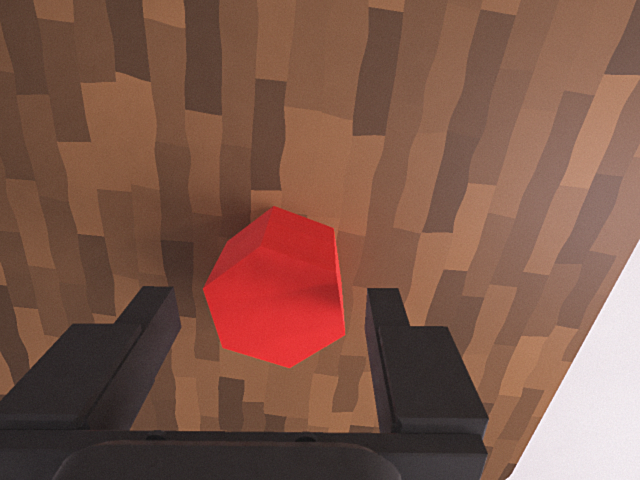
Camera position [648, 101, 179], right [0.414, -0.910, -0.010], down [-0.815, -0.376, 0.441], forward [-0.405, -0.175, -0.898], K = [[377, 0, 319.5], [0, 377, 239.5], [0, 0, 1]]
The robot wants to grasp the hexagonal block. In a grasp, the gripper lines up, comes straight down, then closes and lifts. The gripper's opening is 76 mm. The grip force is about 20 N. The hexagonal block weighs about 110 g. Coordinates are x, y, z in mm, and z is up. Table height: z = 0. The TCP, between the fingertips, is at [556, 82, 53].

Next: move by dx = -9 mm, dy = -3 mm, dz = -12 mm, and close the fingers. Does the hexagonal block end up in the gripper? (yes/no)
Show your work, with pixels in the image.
Open fingertips: [190, 306] and [359, 308]
Their height above the table: 41 mm
Way in: clear.
The fingers overlap it by 4 mm from their tips.
Width at the pads: 59 mm
Once gripped, the pads press on it about 5° from head-on.
Weight: about 110 g
Center of mass: [281, 284], 0 mm horizontally from the middle of where it's gripped
The pads can hold that.
Answer: yes

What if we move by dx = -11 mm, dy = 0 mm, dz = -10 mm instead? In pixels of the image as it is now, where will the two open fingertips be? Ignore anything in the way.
[180, 309] and [352, 310]

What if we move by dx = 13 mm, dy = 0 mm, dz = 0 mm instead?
[187, 281] and [380, 282]

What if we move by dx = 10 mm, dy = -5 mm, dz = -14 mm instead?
[206, 273] and [382, 274]

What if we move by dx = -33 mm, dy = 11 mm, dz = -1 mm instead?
[136, 350] and [309, 352]

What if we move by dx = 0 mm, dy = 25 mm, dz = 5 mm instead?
[112, 290] and [309, 291]

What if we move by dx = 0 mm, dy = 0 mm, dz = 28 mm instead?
[151, 353] and [373, 355]

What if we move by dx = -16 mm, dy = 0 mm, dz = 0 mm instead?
[169, 333] and [347, 334]

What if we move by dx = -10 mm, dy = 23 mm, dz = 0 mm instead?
[116, 302] and [302, 304]
